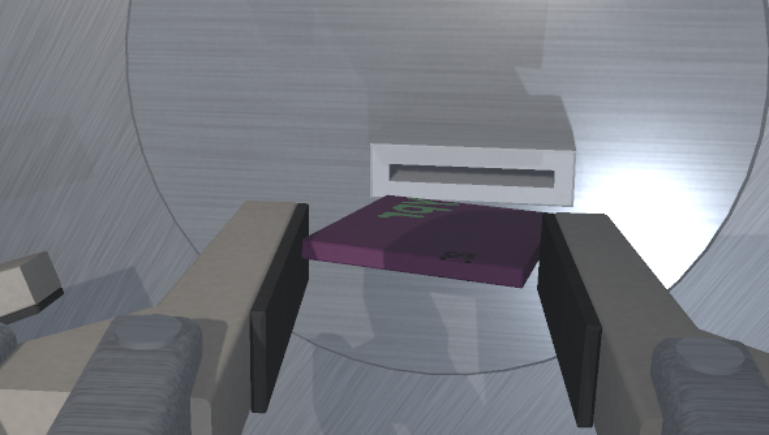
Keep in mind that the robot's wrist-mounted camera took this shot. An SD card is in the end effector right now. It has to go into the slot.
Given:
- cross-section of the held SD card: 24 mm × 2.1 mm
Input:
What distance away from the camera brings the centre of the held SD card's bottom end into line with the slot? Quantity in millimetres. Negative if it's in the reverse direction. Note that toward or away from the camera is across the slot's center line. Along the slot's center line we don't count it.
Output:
-1.8
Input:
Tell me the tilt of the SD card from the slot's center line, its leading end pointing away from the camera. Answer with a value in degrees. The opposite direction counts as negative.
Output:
+7
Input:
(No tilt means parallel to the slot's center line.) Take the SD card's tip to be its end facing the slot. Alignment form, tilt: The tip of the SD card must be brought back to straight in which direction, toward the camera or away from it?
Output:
The tip must be brought back 7° toward the camera.
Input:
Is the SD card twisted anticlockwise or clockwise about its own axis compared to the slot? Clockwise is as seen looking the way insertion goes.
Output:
Clockwise
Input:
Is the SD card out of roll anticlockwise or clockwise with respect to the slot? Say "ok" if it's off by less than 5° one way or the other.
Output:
ok
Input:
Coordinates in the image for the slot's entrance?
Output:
(470, 175)
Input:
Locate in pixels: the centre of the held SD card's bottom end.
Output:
(470, 211)
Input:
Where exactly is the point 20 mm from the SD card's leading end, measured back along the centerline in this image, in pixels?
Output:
(435, 240)
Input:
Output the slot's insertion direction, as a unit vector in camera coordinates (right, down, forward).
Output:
[0.15, -0.25, 0.96]
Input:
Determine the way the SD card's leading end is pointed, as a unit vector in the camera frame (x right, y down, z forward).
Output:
[0.29, -0.10, 0.95]
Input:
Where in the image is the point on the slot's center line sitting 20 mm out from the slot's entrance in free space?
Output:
(460, 220)
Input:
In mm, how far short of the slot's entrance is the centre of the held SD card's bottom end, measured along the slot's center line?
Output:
10.6 mm
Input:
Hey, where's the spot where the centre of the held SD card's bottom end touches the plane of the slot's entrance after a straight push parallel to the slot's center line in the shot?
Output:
(474, 188)
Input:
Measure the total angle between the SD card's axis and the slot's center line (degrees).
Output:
12°
